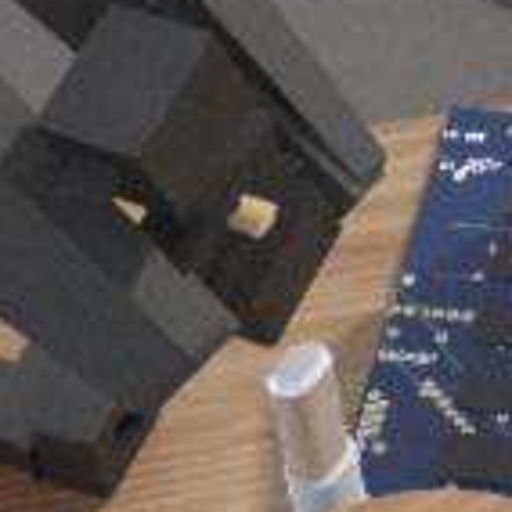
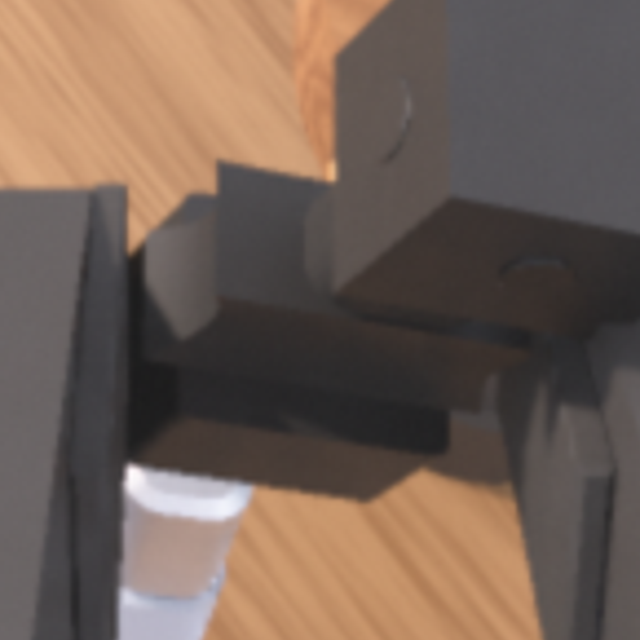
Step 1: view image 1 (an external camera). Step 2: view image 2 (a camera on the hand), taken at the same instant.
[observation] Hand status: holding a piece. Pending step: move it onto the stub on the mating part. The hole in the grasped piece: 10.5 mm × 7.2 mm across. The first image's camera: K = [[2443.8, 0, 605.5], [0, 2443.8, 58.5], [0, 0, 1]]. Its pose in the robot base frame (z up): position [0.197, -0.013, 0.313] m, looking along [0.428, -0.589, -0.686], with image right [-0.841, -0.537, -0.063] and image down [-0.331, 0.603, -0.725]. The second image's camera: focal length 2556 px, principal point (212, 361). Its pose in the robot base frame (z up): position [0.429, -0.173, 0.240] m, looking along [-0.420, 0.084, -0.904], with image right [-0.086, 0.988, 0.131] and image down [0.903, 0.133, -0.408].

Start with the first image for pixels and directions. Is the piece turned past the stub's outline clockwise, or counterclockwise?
counterclockwise
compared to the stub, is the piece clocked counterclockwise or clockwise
counterclockwise
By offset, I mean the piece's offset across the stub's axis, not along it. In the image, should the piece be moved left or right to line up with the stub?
Right
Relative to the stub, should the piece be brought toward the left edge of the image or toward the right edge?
It should be brought toward the right edge.
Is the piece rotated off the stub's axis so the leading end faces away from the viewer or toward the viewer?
Away
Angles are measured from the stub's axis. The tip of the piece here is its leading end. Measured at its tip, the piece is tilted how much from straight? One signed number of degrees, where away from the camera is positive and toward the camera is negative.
+9.3°
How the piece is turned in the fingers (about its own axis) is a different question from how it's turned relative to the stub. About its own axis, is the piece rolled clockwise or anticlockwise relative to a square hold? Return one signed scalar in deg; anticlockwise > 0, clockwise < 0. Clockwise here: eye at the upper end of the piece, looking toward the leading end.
-0.9
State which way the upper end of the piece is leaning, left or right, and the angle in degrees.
Left, 12.5 degrees
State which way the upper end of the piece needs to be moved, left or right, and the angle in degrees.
Right, 12.5 degrees
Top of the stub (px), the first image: (297, 364)
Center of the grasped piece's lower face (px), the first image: (260, 270)
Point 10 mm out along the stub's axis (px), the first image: (285, 314)
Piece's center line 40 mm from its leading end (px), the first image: (139, 101)
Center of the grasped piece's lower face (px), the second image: (251, 378)
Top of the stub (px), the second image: (191, 470)
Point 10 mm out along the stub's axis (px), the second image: (208, 418)
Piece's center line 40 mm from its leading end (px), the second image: (548, 135)
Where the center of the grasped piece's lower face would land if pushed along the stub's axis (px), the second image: (212, 485)
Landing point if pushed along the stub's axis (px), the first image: (283, 370)
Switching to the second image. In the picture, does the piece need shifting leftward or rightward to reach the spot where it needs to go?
It needs shifting leftward.
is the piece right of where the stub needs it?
yes
